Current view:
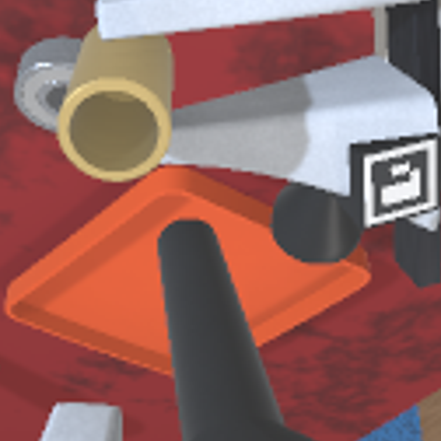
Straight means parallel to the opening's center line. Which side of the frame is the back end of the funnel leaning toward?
Right

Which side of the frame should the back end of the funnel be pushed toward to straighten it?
Left

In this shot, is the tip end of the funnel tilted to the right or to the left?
It's tilted to the left.

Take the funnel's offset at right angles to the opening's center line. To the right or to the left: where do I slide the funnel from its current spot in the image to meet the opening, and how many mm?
To the left, 12.3 mm

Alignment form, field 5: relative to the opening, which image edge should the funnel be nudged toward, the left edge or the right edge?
Left edge

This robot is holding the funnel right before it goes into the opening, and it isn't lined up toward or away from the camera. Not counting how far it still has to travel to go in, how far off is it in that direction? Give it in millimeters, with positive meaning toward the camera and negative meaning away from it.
-8.4 mm

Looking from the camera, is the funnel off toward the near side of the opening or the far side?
Far side
